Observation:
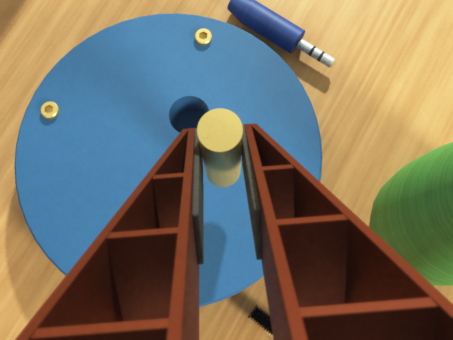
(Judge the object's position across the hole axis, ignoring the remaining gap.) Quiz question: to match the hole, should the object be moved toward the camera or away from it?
Away from it
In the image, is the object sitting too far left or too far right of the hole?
Right
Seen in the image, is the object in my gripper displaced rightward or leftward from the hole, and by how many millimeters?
Rightward, 7 mm
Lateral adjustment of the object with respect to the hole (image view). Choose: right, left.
Left
